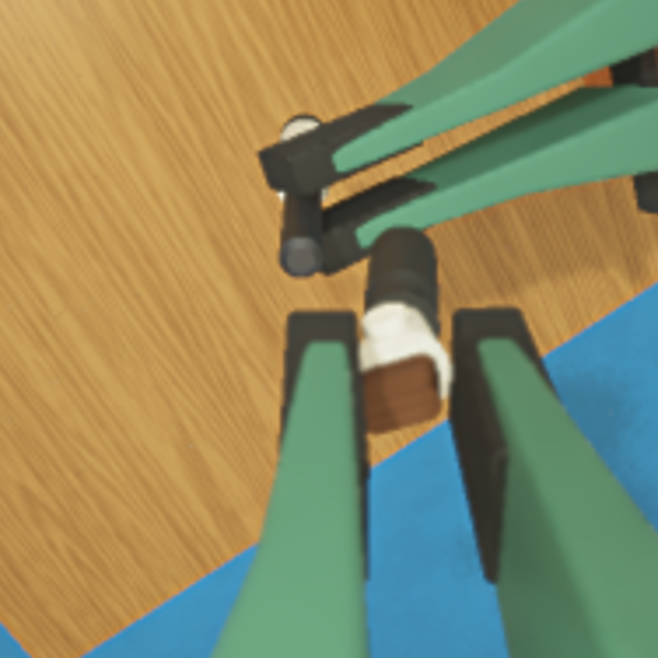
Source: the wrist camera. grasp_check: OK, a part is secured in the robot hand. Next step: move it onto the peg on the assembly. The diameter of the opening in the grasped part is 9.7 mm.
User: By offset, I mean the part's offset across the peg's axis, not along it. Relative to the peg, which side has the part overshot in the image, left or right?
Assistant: Right
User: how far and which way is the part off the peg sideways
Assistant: 20 mm right
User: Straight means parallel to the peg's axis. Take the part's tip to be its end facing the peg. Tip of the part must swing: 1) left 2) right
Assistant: 1
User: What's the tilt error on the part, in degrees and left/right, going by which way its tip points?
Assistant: 6° right
